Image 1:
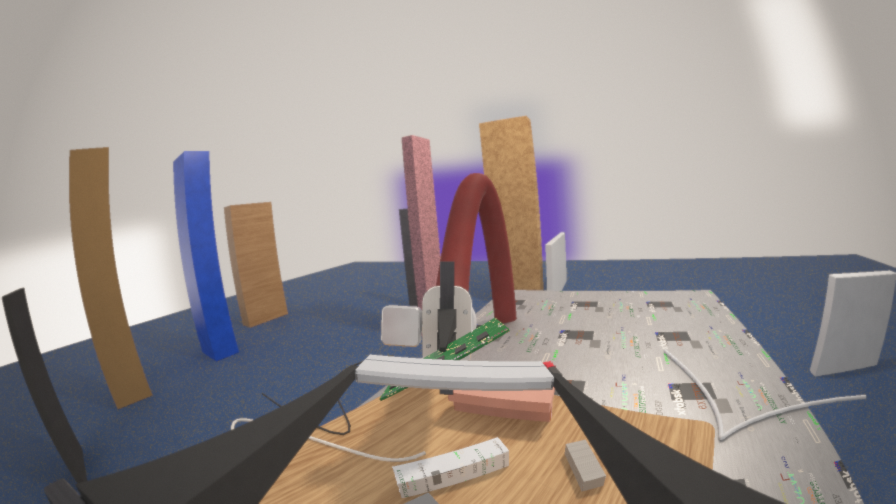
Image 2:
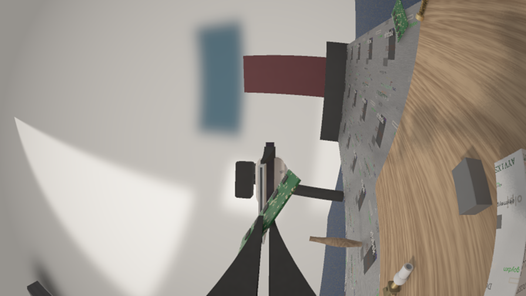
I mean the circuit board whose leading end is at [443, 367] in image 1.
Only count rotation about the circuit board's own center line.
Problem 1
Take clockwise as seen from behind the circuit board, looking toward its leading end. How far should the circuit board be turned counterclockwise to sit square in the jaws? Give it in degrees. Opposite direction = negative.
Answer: 30

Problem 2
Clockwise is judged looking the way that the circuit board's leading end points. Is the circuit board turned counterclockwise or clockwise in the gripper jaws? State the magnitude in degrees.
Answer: Clockwise, 30°
